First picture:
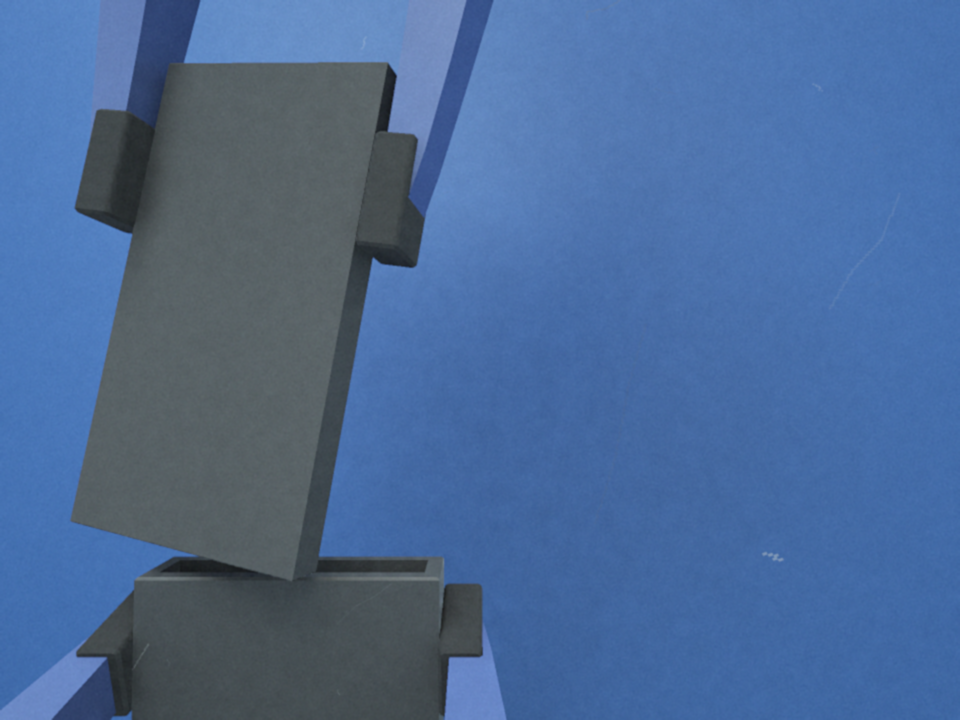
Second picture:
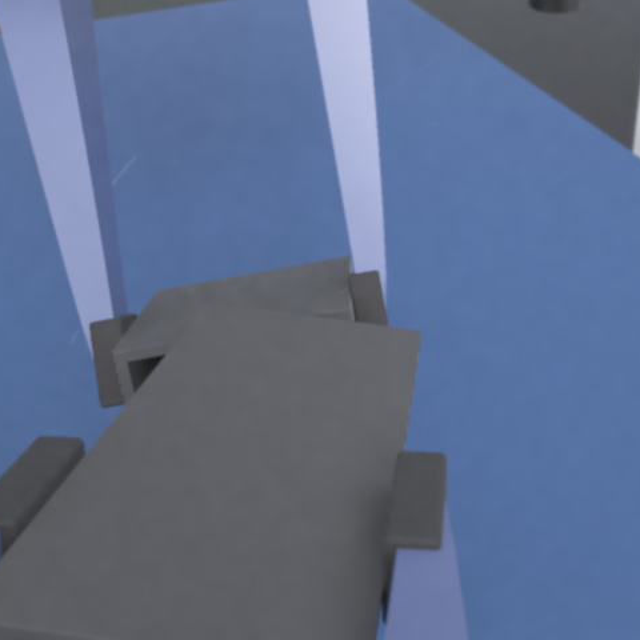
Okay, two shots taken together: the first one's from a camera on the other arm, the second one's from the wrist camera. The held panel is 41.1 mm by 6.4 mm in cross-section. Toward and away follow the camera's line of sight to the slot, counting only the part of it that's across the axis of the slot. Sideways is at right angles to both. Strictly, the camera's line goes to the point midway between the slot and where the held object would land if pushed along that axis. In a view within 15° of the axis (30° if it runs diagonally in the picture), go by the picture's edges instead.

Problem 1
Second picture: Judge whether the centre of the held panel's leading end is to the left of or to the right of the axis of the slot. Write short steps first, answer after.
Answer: Tip at (313, 331), slot at (238, 357)
Gap along the axis ≈ 4.2 mm
Pushed straight in, it lands at (314, 323)
Its miss has a component of 66.5 px to the right
Scale that way ≈ 5.15 px/mm
Offset = 66.5 / 5.15 = 12.9 mm
Answer: right
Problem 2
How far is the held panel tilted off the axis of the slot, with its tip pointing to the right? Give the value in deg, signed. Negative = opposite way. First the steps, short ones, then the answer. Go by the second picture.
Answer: Tip at (313, 331)
50 mm back along its center line: (239, 495)
If it were straight, that would be at (296, 468)
The difference has a component of 49.0 px to the left
At about 7.66 px/mm, that's 49.0 / 7.66 = 6.4 mm
Its tail end leans asin(6.4 / 50) = 7° that way, so its tip points to the right
Answer: 7
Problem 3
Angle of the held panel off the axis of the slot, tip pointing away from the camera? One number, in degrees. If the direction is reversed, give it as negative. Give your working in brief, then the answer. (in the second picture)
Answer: If it were straight, the held panel would be seen about 21° from end-on
It's seen about 27° from end-on
Its tail end leans 27 - 21 = 6° further from the camera, so its tip points nearer to the camera
Answer: -6
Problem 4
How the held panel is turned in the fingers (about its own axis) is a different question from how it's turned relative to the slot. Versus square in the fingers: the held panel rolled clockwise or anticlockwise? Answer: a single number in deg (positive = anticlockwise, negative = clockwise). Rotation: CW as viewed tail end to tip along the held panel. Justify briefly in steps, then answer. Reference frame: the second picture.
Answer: Across its tip, its midline runs from (207, 317) to (419, 345)
Square in the fingers, that would run from (207, 327) to (420, 335)
So it's rolled about 6° clockwise
Answer: -6
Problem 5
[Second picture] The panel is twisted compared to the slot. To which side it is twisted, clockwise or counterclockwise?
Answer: Clockwise
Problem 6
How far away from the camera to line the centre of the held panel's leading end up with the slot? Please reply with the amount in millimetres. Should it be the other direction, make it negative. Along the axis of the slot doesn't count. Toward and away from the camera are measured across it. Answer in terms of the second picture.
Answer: 9.9
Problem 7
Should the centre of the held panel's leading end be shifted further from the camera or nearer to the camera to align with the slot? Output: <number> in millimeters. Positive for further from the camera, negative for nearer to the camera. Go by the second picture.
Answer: 9.9
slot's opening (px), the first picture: (298, 566)
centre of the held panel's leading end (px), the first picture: (189, 546)
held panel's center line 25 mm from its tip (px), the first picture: (221, 387)
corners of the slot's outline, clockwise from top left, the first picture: (158, 572), (180, 559), (428, 559), (424, 572)
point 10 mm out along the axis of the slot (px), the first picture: (298, 503)
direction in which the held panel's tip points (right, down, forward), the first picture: [-0.16, 0.98, -0.08]
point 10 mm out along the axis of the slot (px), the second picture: (230, 379)
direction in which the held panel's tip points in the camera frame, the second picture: [0.04, -0.23, 0.97]
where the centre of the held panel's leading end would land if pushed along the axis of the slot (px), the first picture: (188, 573)
